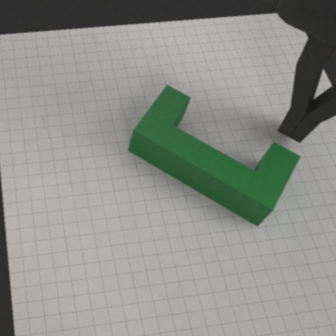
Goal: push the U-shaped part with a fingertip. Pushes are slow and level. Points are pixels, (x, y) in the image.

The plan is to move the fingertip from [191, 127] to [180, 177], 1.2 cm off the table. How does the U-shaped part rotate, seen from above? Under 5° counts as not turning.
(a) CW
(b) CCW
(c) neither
b

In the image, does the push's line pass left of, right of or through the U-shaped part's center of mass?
Left of it

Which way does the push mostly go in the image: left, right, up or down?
down
